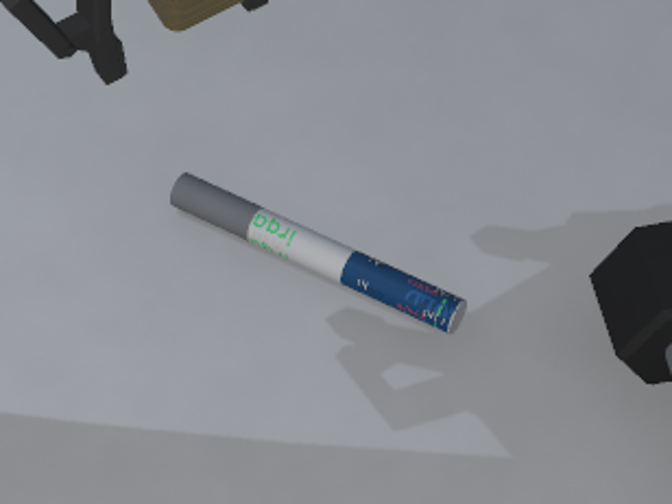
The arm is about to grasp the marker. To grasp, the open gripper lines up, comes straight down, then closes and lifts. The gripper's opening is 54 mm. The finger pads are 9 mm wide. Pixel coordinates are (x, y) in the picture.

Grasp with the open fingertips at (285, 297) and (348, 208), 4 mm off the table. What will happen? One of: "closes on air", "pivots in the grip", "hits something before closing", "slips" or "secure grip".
secure grip
